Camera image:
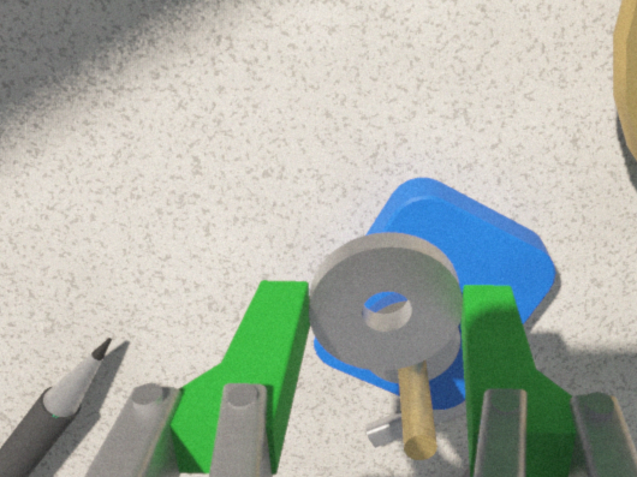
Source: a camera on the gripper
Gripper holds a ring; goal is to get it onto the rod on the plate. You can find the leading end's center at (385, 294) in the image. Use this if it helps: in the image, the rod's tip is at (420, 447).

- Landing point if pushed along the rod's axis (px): (383, 271)

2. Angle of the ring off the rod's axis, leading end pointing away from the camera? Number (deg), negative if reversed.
-4
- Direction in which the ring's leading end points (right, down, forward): [-0.11, -0.45, 0.89]

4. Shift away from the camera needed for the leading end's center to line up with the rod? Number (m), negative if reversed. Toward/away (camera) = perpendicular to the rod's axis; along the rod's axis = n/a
0.0525
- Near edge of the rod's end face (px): (419, 434)

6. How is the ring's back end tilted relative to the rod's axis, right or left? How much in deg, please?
1 degree right
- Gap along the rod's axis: 0.0092 m
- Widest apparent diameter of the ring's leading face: 149 px
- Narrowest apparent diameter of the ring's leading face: 119 px
